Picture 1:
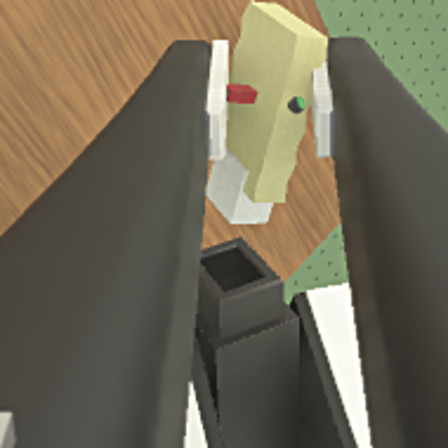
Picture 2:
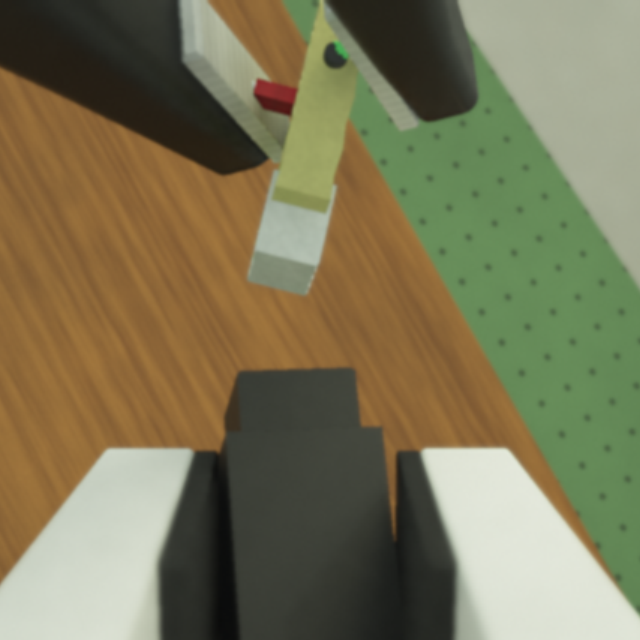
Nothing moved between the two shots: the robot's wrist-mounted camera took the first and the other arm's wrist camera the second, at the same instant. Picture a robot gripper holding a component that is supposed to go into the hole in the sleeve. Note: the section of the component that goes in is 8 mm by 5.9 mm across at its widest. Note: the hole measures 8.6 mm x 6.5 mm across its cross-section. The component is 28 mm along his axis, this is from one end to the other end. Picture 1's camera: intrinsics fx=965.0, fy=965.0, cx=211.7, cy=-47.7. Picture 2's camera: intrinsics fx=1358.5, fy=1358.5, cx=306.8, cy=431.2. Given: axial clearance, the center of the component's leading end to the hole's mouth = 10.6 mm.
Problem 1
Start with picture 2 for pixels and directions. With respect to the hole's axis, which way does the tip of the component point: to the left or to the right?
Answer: left
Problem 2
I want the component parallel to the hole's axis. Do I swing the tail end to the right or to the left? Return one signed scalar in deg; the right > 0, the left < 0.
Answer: -17
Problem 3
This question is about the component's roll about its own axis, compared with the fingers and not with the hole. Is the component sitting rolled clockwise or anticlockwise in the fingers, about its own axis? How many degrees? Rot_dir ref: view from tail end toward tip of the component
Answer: anticlockwise, 30 degrees
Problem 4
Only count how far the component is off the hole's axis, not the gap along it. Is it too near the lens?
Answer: Yes
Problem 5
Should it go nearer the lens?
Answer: No
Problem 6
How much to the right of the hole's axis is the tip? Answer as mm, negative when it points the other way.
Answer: 0.4
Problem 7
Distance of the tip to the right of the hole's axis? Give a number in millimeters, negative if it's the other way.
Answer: 0.4
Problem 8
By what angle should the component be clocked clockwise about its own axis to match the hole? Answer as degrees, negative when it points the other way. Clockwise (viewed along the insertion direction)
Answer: -1
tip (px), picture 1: (235, 209)
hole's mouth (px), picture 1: (230, 266)
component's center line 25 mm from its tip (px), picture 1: (281, 42)
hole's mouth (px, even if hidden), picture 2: (286, 390)
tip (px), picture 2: (281, 273)
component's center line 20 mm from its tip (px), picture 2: (326, 85)
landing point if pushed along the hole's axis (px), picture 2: (290, 383)
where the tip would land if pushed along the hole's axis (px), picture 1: (238, 274)
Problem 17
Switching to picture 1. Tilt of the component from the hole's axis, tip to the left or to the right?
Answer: left
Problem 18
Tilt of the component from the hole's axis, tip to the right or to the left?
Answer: left
